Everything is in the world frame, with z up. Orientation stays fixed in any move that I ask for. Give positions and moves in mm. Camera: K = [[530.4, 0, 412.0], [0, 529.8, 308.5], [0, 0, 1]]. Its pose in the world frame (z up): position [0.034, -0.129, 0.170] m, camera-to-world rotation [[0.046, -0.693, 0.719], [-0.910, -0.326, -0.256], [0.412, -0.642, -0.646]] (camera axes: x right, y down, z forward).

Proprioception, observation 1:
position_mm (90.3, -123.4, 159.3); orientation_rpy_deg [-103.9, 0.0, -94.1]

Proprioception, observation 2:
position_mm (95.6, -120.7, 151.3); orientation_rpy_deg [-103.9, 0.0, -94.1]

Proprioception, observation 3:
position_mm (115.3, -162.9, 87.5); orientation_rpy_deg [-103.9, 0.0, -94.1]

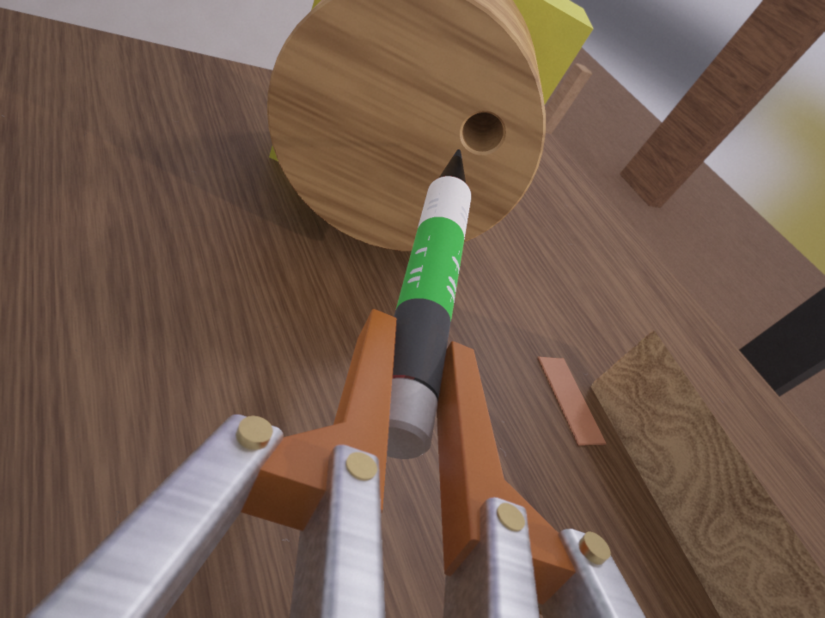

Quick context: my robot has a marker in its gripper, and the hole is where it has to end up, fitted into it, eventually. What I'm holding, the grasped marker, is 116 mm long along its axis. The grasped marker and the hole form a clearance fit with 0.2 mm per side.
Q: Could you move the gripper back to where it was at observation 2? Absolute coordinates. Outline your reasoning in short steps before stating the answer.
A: Now at (115.3, -162.9, 87.5)
Move by (-19.7, 42.2, 63.8)
x: 115.3 - 19.7 = 95.6
y: -162.9 + 42.2 = -120.7
z: 87.5 + 63.8 = 151.3
=> (95.6, -120.7, 151.3)
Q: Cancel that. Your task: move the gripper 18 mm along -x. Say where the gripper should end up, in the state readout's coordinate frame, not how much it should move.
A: (97.3, -162.9, 87.5)
